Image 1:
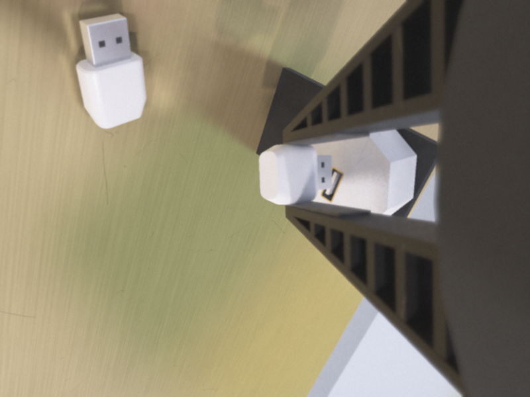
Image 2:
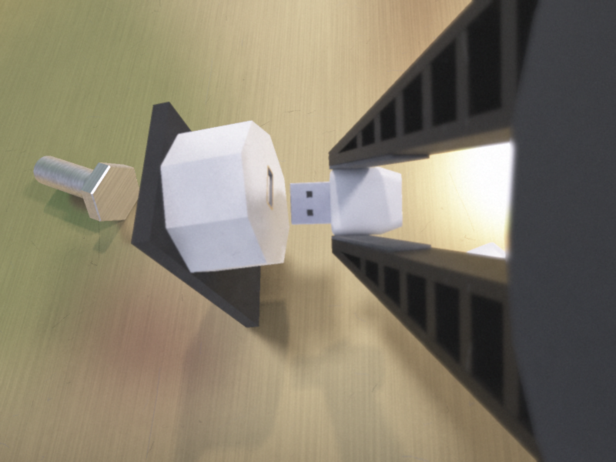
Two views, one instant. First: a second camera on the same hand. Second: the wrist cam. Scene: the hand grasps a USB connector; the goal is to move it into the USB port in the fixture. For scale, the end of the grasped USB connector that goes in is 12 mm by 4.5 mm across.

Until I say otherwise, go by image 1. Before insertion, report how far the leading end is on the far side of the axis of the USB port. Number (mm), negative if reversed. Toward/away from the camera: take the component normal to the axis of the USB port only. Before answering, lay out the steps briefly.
Image 1: leading end at (326, 171), USB port at (331, 184)
Image 2: leading end at (292, 203), USB port at (270, 187)
Let g be the gap along the axis, d the offset away from image 1's camera, and s the offset downward in image 1
s ≈ -5.1 mm
In image 1 it looks 0.4 mm out along the axis: 0.55 g + 0.83 d + 0.02 s = 0.4
In image 2 it looks 5.6 mm out along the axis: 0.96 g + 0.27 d - 0.05 s = 5.6
Solving: g = 6.6 mm, d = -3.8 mm
=> -3.8
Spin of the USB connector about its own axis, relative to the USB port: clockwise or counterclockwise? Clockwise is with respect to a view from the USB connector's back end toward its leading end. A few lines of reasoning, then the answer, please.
Across its leading end, its midline runs from (326, 155) to (327, 188)
Matched to the USB port, that would run from (333, 157) to (320, 186)
So it's rolled about 31° counterclockwise
=> Counterclockwise
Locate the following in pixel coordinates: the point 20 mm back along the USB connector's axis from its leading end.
(292, 174)
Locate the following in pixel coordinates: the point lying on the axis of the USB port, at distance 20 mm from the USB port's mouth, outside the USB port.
(300, 194)
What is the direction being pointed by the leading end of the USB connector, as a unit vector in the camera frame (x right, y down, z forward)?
[0.68, -0.08, 0.73]
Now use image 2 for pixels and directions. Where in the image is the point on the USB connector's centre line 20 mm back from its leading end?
(360, 201)
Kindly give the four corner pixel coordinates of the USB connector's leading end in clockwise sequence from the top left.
(289, 183), (292, 183), (294, 223), (291, 224)
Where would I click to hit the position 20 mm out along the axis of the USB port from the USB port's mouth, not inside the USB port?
(335, 177)
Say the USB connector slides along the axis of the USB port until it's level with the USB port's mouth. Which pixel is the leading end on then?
(270, 207)
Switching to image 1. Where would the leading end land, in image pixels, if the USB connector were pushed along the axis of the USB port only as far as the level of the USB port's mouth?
(336, 169)
